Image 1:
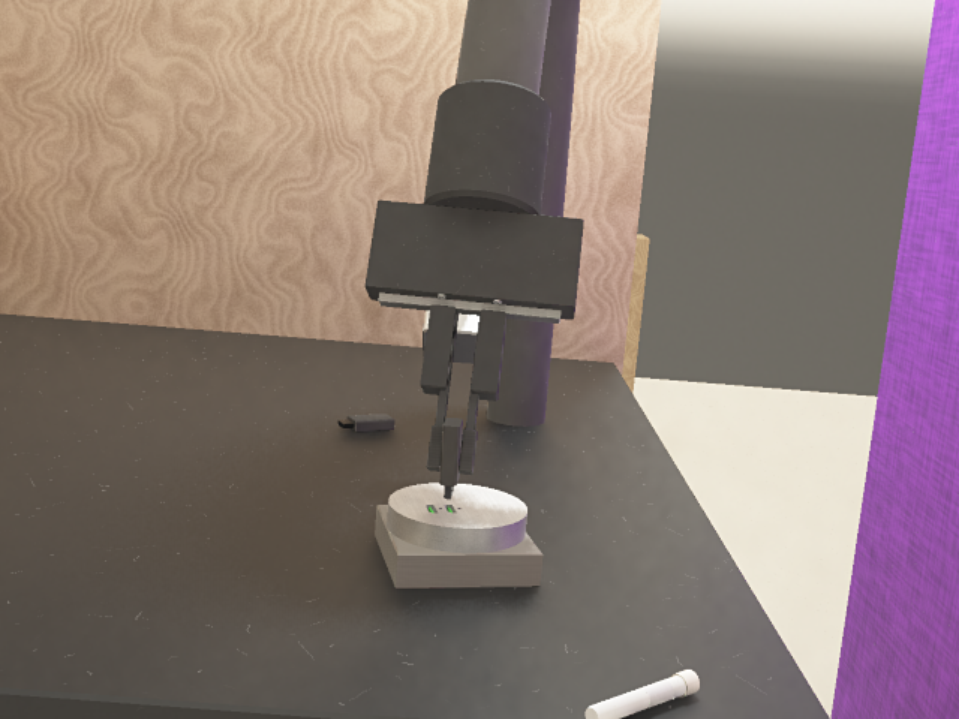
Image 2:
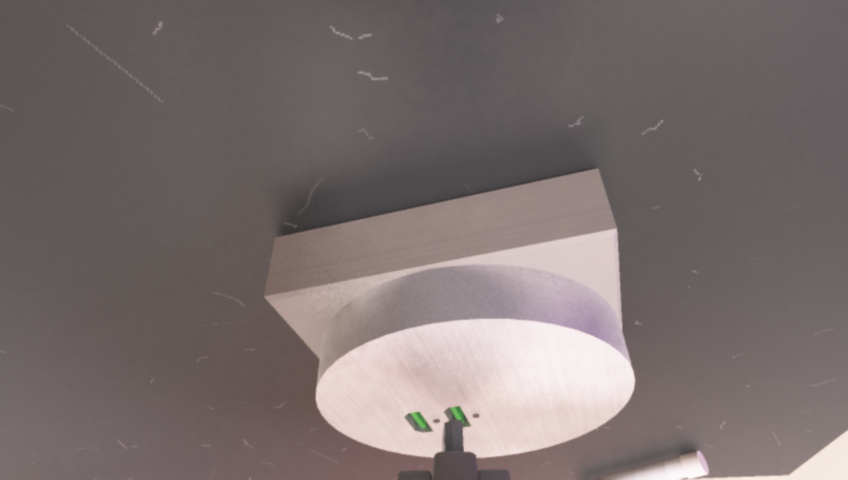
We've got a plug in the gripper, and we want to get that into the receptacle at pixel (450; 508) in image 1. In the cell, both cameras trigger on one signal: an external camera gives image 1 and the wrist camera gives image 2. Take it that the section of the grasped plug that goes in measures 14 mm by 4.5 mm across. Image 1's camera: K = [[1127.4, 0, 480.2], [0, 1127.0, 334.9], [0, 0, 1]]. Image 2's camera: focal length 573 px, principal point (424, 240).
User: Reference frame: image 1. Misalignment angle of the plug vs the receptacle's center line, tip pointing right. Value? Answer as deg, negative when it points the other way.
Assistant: 1
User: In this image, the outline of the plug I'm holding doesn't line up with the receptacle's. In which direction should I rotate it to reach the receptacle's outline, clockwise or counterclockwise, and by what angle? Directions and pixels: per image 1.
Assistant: Counterclockwise, 18°.
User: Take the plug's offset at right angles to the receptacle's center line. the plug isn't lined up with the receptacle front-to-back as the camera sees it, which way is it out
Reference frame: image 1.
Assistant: back, away from the camera
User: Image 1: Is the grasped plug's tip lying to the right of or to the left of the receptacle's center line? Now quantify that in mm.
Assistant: 1.7 mm left
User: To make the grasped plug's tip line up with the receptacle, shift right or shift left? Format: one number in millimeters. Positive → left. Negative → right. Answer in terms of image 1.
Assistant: -1.7
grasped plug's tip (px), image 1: (448, 495)
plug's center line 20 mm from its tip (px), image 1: (450, 463)
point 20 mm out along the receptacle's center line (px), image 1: (452, 475)
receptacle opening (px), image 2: (456, 417)
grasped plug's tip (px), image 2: (451, 429)
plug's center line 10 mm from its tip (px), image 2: (452, 468)
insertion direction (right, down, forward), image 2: [-0.02, -0.76, 0.65]
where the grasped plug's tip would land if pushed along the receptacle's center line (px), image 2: (450, 408)
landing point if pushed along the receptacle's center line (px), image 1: (447, 505)
